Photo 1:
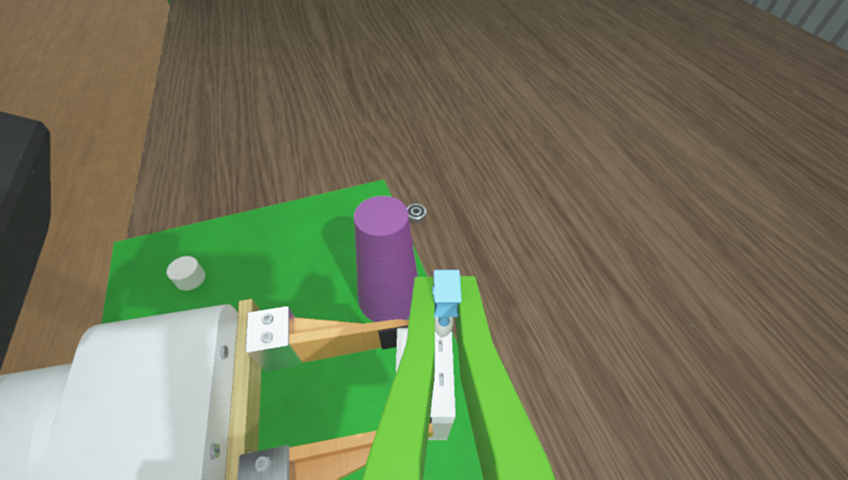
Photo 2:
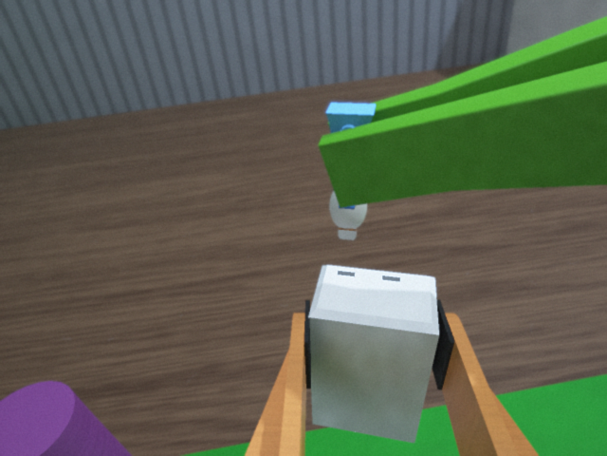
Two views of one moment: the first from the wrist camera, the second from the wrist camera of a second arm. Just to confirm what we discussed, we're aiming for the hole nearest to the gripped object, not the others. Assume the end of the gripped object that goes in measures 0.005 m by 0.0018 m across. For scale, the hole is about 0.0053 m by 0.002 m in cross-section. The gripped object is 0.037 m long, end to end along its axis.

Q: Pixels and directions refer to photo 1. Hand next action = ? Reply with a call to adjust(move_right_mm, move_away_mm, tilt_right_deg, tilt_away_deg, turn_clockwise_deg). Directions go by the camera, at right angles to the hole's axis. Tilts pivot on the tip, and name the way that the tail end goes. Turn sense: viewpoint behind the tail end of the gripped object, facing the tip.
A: adjust(0.1, 0.0, 0, 0, 0)
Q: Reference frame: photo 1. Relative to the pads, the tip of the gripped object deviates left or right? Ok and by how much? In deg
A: Left, 1°
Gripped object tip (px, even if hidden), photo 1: (441, 333)
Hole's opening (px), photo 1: (440, 345)
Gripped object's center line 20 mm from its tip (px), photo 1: (444, 310)
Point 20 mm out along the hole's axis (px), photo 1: (442, 325)
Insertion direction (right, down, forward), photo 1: [-0.01, 0.57, 0.82]
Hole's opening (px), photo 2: (346, 273)
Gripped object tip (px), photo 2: (347, 238)
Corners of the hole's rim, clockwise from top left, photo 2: (337, 270), (355, 272), (354, 276), (336, 274)
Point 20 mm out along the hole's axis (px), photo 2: (347, 217)
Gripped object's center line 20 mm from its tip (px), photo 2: (349, 174)
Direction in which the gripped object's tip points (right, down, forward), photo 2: [0.04, 0.82, 0.57]
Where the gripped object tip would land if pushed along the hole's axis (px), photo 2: (346, 273)
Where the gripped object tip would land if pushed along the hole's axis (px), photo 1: (440, 345)
